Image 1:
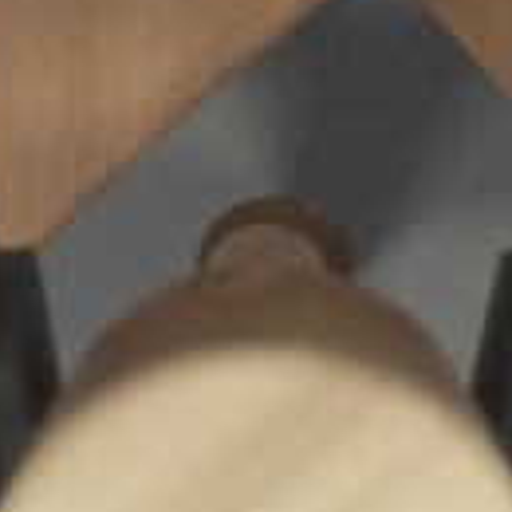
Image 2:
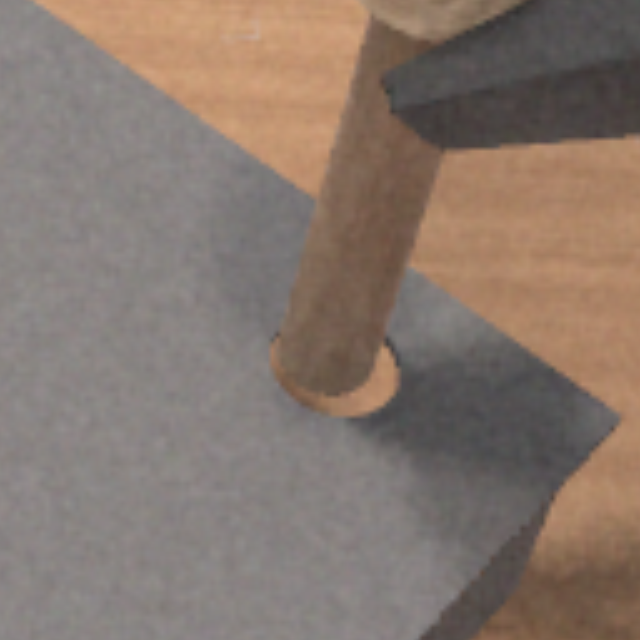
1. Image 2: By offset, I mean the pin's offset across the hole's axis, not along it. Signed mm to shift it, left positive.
-1.1 mm

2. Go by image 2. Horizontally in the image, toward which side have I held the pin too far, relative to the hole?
The left.

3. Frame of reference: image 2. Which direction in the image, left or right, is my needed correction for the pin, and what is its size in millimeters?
Right, 1.1 mm
